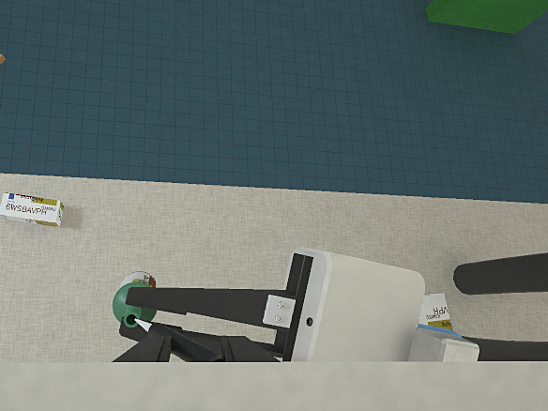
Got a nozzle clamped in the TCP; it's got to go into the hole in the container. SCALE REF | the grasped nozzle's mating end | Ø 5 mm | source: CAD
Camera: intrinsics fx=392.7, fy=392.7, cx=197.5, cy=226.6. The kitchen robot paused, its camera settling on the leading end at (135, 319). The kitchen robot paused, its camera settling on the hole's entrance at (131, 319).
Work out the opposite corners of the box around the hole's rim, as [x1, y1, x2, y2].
[126, 314, 136, 325]

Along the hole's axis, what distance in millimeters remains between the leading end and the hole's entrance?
Can't tell exactly from nearly end-on: about 0 to 21 mm. A look from the side would help.

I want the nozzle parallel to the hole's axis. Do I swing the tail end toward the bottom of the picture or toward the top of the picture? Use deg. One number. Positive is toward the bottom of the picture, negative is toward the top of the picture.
1

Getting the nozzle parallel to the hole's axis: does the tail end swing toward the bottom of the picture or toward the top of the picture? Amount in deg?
1° down

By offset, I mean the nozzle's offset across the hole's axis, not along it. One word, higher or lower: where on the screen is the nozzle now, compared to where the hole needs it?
higher

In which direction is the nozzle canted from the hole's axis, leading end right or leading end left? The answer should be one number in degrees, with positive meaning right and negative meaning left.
-24

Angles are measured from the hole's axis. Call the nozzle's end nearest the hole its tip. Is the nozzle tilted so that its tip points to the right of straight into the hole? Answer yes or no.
no

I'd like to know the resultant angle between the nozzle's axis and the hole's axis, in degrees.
24
